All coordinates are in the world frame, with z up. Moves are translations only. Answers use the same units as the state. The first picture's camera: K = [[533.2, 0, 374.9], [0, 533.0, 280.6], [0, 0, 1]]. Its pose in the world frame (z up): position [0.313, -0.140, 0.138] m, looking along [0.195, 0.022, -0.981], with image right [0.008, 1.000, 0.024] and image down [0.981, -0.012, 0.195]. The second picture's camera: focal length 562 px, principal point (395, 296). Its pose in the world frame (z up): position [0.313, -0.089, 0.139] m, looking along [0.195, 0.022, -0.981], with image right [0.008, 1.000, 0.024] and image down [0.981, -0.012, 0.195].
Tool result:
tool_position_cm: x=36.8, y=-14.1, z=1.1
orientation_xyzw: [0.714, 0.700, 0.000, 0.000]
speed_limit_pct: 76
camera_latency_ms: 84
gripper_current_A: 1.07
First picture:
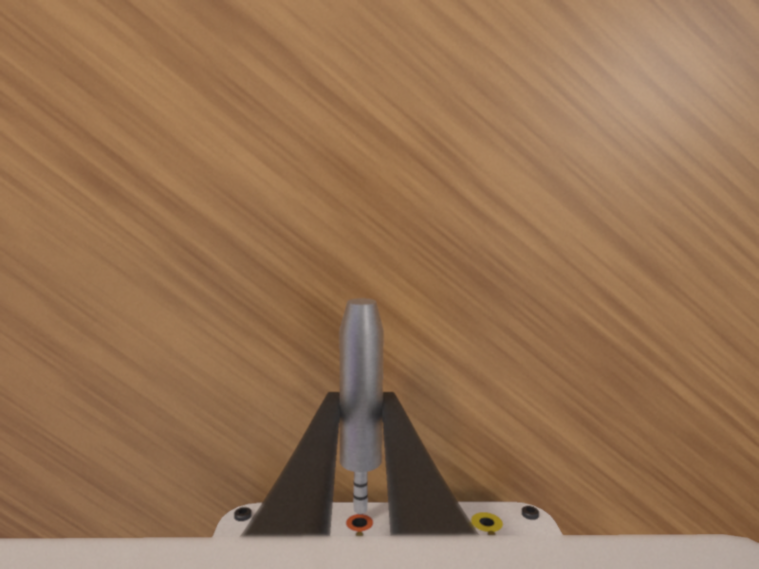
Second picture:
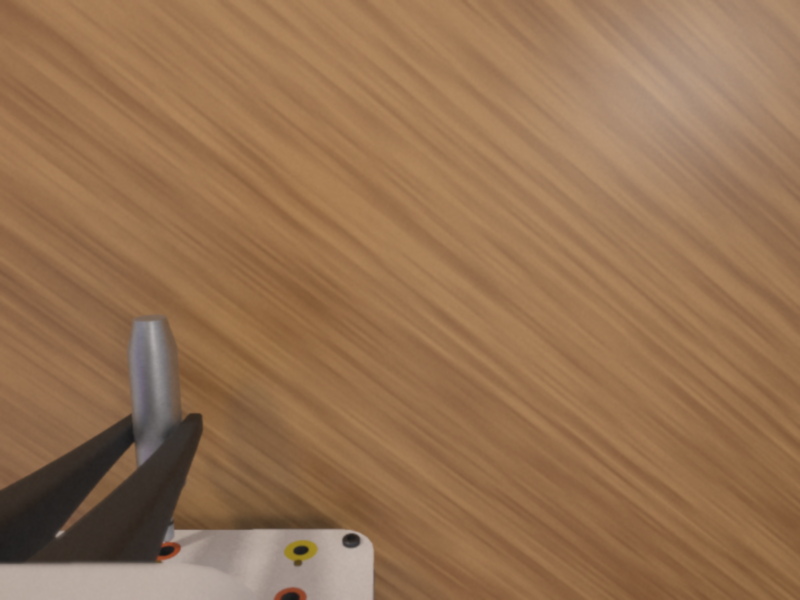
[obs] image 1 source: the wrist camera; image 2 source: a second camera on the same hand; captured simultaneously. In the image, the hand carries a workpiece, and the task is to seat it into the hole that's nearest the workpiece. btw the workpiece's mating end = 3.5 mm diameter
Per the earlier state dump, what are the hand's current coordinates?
x=36.8, y=-14.1, z=1.1
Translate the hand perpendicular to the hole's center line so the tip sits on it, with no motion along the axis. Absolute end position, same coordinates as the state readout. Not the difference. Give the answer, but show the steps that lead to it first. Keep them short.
Now at x=36.8, y=-14.1, z=1.1
Move by x=0.0, y=0.0, z=0.1
x: 36.8 + 0.0 = 36.8
y: -14.1 + 0.0 = -14.1
z: 1.1 + 0.1 = 1.2
Final answer: x=36.8, y=-14.1, z=1.2
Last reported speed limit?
76%
